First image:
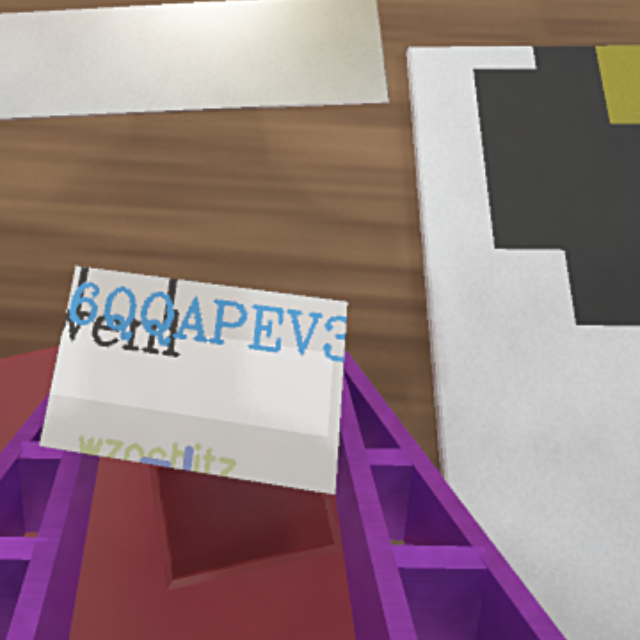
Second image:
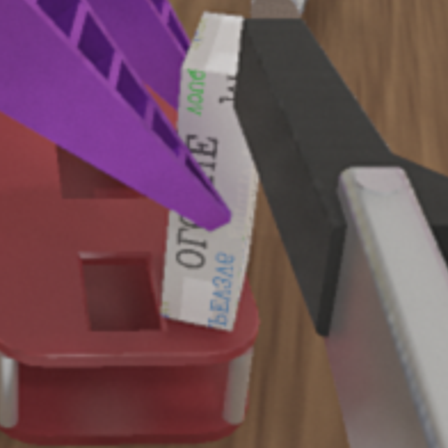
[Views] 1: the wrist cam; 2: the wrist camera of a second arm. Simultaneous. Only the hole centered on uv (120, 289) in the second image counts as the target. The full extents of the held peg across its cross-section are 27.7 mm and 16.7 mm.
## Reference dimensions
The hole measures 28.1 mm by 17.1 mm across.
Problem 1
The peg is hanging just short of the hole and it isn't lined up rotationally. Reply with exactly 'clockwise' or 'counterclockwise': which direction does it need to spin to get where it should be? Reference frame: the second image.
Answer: counterclockwise
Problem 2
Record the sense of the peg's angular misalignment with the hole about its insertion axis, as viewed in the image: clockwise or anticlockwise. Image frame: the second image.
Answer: clockwise
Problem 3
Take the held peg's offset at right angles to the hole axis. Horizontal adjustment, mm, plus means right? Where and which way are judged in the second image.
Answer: -20.6 mm
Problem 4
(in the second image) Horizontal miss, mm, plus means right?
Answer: 20.6 mm
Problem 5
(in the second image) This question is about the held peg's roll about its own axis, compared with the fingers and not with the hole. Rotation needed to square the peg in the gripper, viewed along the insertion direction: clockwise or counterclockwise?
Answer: Counterclockwise
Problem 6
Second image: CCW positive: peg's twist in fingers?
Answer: -7°
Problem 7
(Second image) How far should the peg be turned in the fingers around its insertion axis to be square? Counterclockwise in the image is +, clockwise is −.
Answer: 7°
